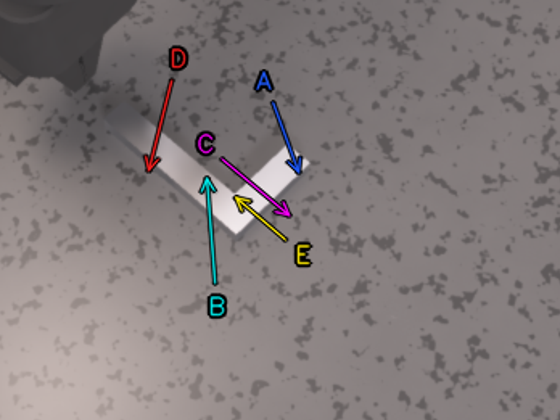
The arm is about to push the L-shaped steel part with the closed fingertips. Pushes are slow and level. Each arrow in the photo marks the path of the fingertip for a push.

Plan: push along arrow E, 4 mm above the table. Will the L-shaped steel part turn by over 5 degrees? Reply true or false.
false
